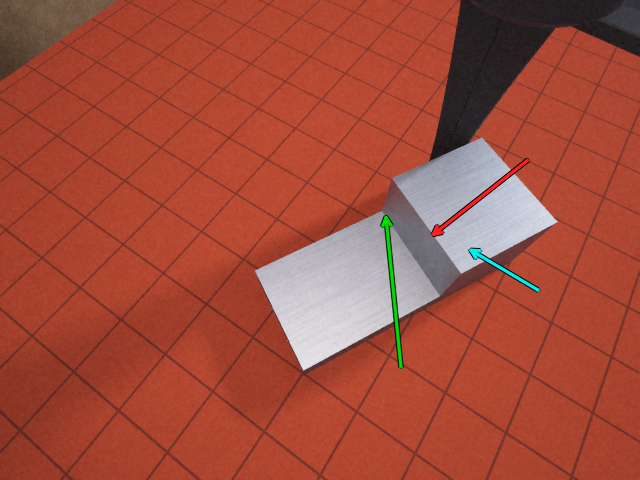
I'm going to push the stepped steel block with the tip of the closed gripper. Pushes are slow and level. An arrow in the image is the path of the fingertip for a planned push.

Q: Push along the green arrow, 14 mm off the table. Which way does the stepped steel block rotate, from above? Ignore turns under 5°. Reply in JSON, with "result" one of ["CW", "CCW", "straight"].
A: {"result": "CW"}
